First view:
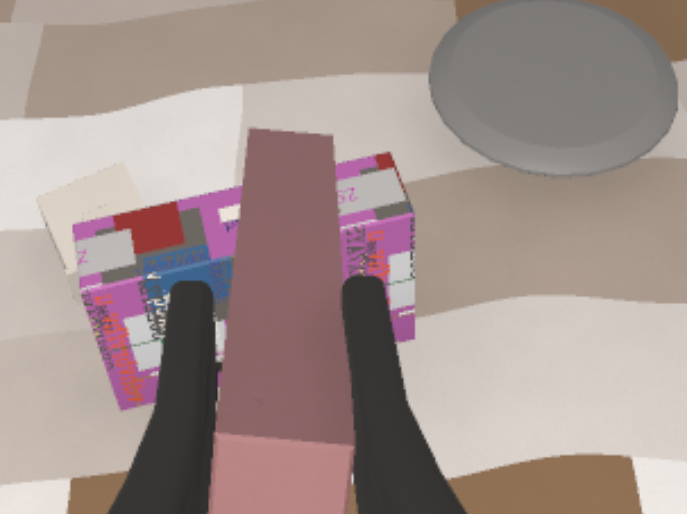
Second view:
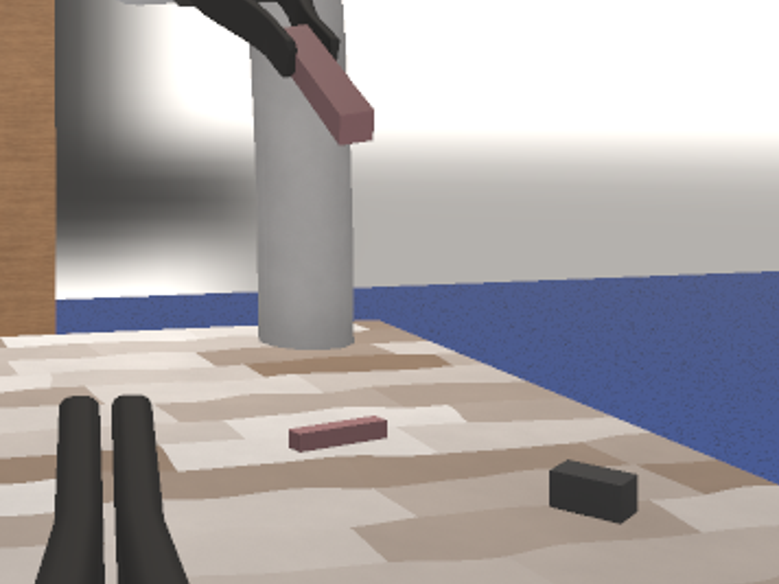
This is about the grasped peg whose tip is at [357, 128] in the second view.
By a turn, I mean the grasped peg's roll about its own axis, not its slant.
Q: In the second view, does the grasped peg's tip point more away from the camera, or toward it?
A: toward

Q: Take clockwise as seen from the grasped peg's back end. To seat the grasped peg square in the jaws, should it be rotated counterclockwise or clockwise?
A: counterclockwise

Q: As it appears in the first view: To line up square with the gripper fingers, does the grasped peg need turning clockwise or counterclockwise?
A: counterclockwise

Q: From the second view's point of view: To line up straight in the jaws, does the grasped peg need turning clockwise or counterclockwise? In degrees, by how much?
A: clockwise, 6.5°

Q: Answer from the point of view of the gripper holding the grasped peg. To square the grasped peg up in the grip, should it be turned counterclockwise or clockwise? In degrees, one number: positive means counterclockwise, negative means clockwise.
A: 6.5
